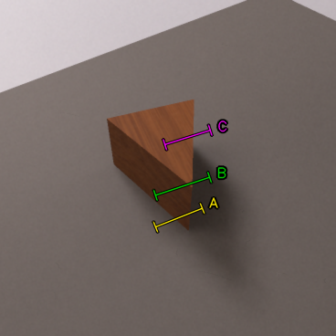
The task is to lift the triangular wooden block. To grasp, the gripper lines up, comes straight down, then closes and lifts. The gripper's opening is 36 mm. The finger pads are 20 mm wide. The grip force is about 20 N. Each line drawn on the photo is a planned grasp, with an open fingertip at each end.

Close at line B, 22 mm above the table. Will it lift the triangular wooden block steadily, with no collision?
Yes.
